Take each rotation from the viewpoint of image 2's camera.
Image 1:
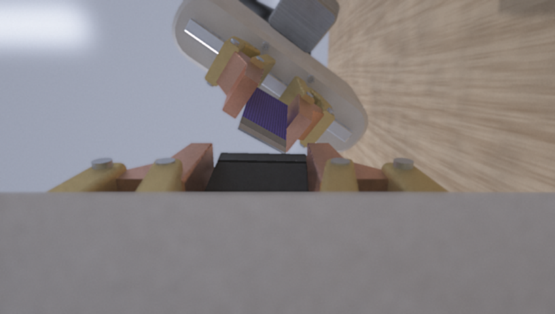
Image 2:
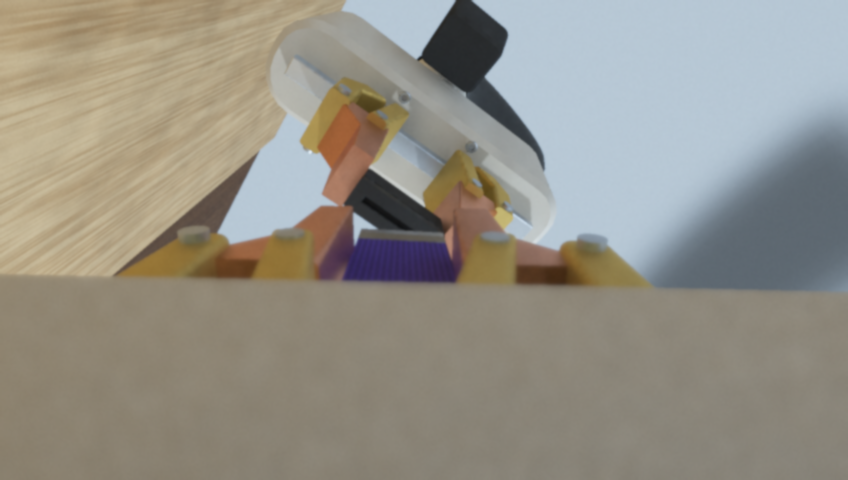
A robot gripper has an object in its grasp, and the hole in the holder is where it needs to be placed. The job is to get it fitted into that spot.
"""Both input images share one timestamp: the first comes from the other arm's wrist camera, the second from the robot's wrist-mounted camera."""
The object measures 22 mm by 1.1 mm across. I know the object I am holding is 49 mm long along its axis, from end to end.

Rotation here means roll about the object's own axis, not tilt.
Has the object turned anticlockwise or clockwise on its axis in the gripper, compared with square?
clockwise
